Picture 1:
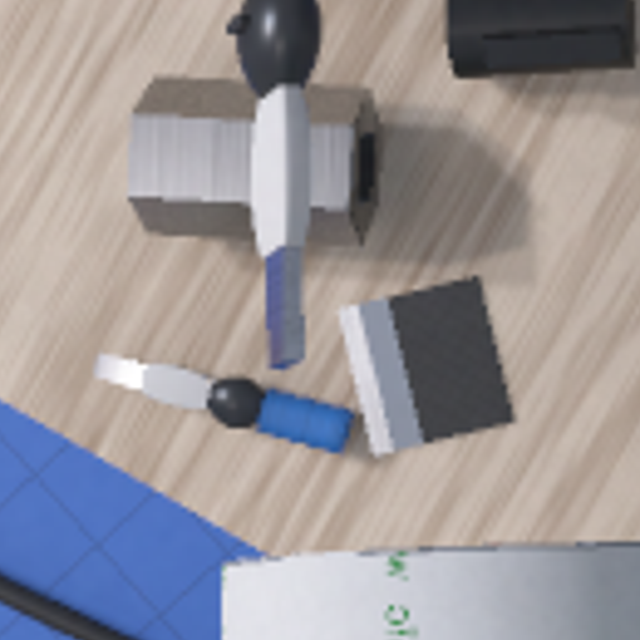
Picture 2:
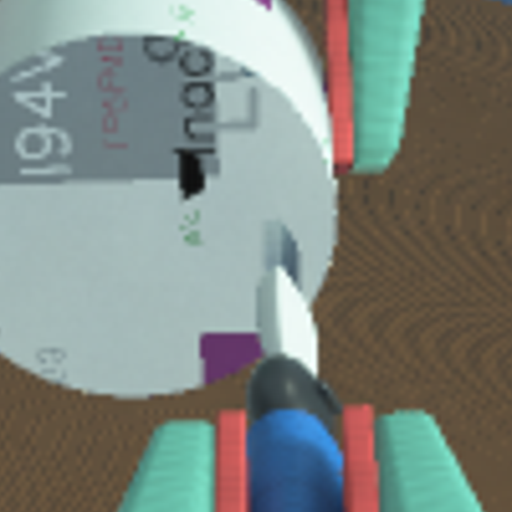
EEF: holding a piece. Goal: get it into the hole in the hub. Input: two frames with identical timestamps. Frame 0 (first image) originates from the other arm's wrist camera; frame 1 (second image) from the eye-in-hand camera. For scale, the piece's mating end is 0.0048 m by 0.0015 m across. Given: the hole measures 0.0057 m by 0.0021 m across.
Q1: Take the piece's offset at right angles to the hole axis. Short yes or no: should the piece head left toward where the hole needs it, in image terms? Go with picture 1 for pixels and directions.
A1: No
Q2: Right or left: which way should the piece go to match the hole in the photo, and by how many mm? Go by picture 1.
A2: Right, 9.2 mm
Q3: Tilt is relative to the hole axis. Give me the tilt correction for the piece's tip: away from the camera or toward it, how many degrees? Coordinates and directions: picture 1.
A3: Away from the camera, 4°
